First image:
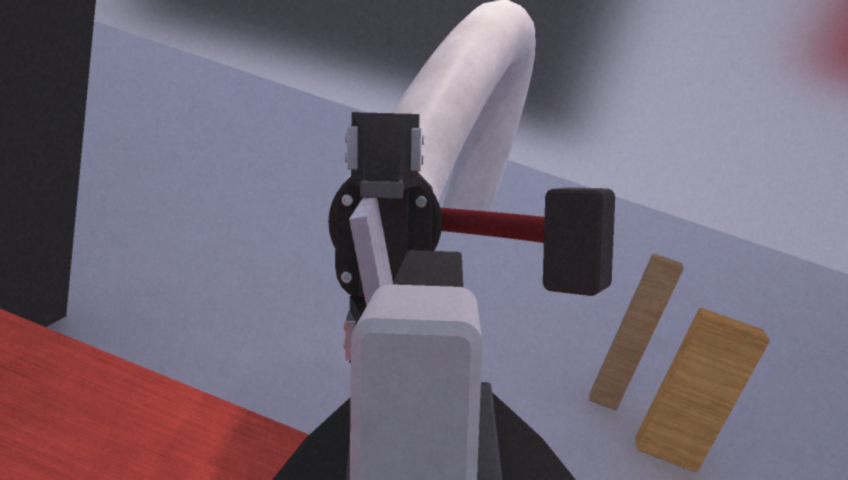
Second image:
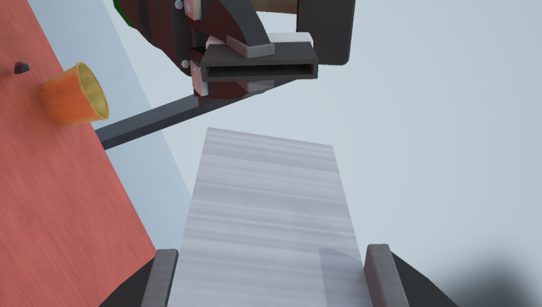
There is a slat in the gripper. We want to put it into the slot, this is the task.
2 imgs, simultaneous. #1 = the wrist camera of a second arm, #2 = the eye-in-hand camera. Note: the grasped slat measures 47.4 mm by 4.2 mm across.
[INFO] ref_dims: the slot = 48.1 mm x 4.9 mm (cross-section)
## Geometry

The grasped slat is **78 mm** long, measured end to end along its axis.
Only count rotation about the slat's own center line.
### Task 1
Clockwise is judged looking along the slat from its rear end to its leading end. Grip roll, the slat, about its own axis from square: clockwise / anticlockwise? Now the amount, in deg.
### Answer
11.5 degrees clockwise

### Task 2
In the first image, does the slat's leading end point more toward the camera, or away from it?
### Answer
toward

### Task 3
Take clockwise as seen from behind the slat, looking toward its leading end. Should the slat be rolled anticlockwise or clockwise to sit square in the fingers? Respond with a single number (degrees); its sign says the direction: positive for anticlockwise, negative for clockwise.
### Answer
11.5

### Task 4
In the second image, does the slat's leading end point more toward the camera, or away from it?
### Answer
away

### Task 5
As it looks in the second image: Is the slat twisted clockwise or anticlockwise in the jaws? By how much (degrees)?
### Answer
11.5 degrees clockwise
